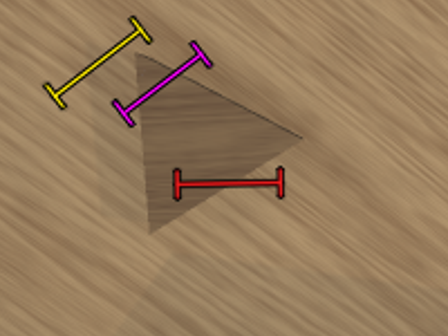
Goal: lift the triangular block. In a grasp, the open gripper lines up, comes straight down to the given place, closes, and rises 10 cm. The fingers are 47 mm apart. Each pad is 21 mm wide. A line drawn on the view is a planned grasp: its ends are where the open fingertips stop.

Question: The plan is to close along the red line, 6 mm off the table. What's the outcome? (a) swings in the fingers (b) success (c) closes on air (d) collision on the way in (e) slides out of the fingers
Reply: d
